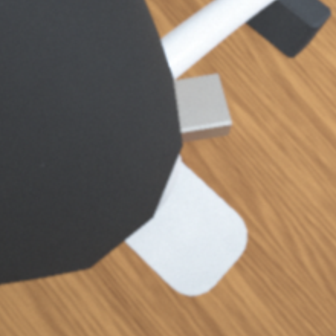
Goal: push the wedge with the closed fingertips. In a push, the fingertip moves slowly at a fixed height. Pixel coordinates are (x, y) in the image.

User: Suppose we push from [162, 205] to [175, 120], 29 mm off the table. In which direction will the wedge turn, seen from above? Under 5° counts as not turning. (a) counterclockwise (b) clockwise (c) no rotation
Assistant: b

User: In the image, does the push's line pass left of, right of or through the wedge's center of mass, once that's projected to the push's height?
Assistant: Left of it

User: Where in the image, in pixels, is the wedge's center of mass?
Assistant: [192, 114]
